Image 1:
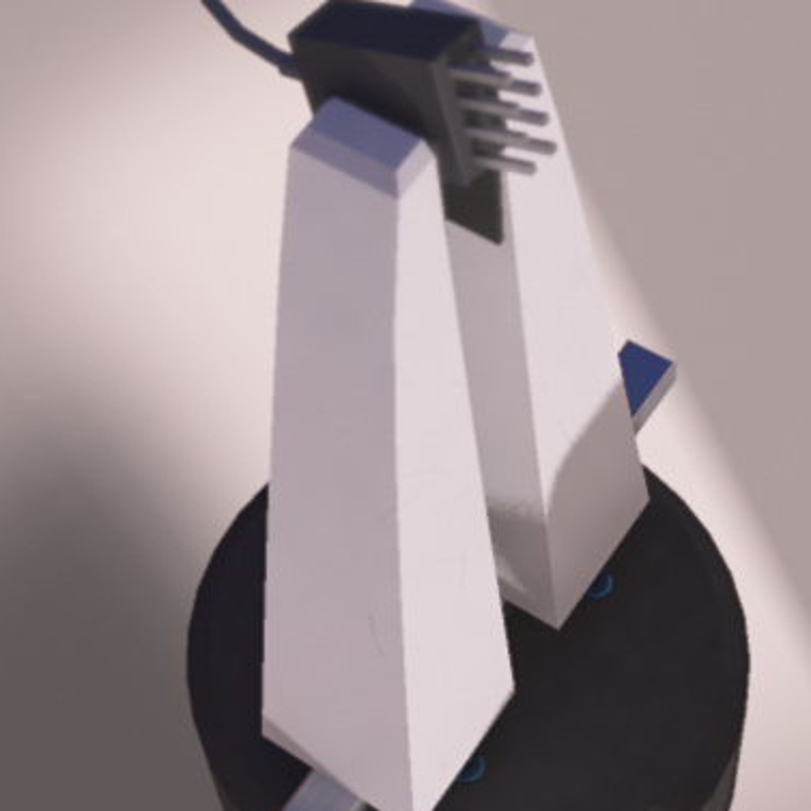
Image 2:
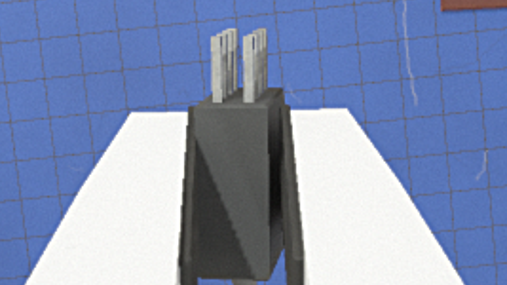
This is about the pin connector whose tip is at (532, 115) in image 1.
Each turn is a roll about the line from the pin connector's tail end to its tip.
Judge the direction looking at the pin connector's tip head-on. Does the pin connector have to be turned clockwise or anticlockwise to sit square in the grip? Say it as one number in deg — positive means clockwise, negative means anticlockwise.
-9
